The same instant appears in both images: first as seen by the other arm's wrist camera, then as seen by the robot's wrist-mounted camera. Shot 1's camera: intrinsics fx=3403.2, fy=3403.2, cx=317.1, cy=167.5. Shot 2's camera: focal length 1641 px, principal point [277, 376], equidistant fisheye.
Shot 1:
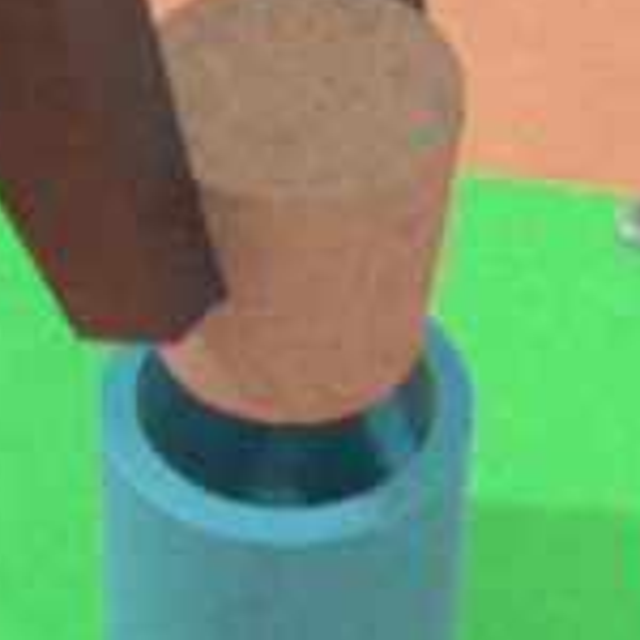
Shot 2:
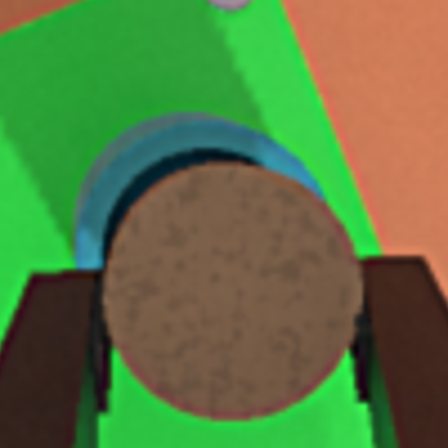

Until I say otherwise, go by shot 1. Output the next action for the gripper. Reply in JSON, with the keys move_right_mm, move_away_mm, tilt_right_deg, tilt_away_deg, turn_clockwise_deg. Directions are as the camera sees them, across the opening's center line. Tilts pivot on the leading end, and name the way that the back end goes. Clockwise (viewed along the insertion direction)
{"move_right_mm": -0.1, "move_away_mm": -0.1, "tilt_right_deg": 0, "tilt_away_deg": 0, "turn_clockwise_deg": 0}
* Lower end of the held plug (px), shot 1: [289, 323]
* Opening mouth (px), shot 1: [285, 394]
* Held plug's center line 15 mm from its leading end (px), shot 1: [294, 179]
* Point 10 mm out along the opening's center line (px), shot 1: [288, 304]
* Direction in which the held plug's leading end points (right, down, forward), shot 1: [-0.03, 0.73, 0.69]
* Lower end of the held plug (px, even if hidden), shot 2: [211, 261]
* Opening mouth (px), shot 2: [206, 252]
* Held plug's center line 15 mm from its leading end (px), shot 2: [224, 280]
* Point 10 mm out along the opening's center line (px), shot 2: [214, 264]
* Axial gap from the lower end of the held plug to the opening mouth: 8 mm
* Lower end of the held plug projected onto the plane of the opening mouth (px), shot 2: [205, 252]
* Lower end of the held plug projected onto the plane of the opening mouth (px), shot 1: [286, 393]
